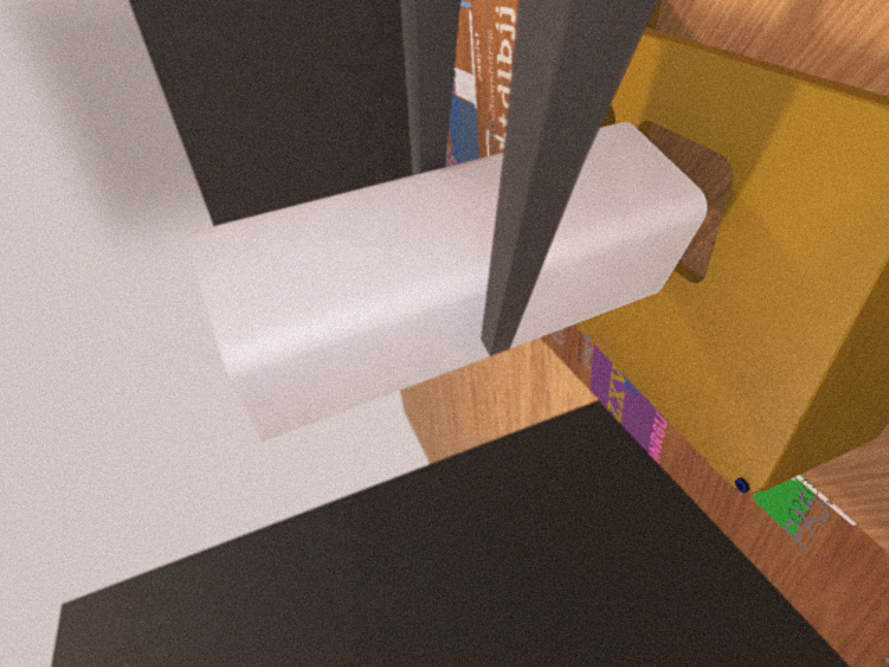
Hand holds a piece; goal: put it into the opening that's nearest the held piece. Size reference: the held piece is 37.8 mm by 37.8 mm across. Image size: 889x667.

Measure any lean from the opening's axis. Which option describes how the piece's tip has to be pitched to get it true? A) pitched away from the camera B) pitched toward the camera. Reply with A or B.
B
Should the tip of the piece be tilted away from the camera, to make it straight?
No
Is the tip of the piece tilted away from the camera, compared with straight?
Yes
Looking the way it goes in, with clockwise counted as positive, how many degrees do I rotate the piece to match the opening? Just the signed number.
-16
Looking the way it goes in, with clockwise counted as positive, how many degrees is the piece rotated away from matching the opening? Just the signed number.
+16
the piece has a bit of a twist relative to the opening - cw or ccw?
cw
